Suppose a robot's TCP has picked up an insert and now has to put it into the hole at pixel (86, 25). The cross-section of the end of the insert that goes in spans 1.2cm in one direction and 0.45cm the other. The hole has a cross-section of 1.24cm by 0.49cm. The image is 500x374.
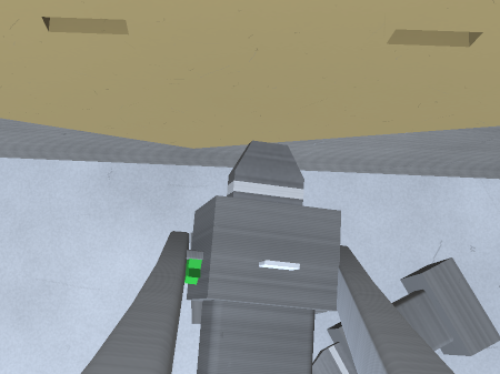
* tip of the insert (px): [268, 144]
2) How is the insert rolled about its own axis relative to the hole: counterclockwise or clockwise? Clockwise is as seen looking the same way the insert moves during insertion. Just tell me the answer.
clockwise
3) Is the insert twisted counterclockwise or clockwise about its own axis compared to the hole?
clockwise
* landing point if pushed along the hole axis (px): [269, 80]
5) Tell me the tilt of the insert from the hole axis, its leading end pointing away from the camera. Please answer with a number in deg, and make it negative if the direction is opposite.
-1
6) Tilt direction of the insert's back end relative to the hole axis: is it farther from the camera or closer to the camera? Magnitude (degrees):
farther, 1°
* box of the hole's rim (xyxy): [41, 16, 128, 34]
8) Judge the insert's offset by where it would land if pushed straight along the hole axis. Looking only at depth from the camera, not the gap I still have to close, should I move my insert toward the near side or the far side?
Toward the near side.
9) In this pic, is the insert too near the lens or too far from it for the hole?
Too far
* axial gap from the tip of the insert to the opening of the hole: 12 mm
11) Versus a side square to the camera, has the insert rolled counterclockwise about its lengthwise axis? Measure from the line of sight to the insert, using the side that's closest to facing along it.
no
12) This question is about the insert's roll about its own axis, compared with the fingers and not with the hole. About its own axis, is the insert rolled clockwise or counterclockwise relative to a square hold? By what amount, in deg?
clockwise, 12°
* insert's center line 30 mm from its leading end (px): [256, 321]
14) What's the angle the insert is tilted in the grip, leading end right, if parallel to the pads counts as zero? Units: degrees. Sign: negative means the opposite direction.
0
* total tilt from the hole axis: 3°
